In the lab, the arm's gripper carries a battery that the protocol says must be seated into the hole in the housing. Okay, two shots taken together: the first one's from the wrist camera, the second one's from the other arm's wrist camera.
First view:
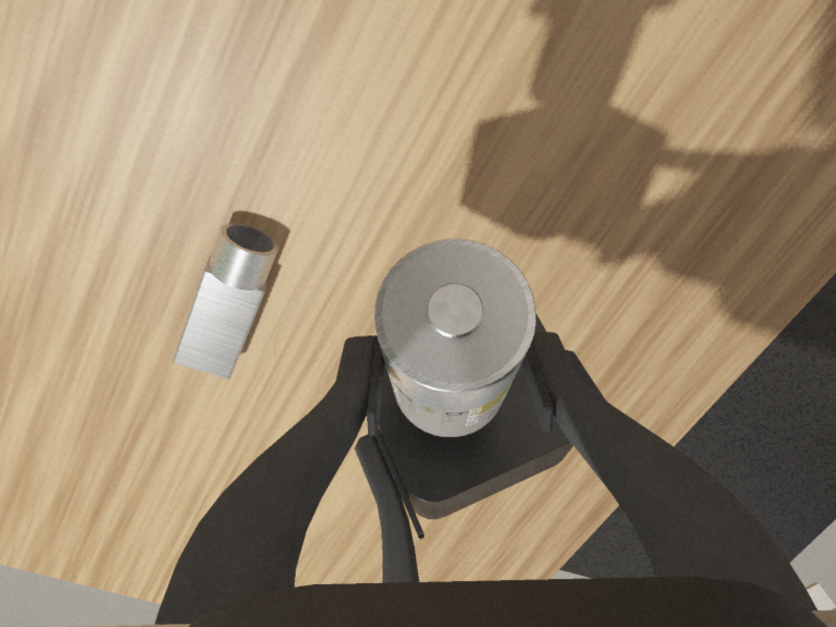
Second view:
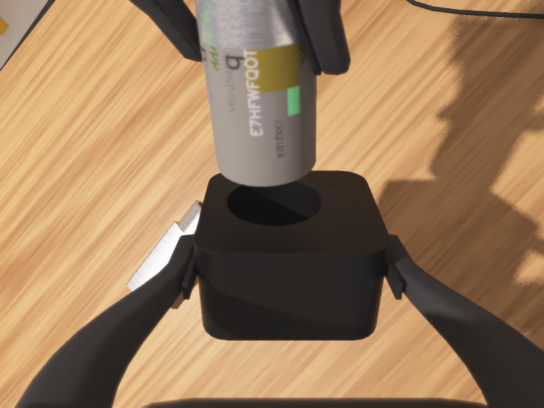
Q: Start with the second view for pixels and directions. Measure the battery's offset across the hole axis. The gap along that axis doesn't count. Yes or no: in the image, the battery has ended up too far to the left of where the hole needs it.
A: Yes
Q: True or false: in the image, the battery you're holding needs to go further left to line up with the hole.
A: False
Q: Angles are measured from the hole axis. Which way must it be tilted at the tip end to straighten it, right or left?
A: left
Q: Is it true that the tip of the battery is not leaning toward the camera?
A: Yes
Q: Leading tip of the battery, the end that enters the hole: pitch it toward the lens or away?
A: Toward the lens
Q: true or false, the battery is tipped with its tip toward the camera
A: false
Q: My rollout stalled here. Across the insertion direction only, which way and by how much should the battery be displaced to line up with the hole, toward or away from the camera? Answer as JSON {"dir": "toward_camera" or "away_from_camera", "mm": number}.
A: {"dir": "away_from_camera", "mm": 3.7}
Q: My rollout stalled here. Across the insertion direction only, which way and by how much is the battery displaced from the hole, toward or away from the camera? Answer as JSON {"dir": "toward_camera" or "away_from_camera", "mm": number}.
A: {"dir": "toward_camera", "mm": 3.7}
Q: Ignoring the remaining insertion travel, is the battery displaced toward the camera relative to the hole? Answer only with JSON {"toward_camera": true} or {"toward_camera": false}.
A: {"toward_camera": true}
